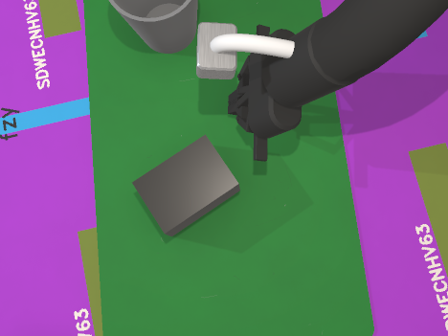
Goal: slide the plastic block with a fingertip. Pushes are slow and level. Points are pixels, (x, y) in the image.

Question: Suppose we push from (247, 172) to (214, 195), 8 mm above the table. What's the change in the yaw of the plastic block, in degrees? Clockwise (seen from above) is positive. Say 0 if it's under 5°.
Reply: 23
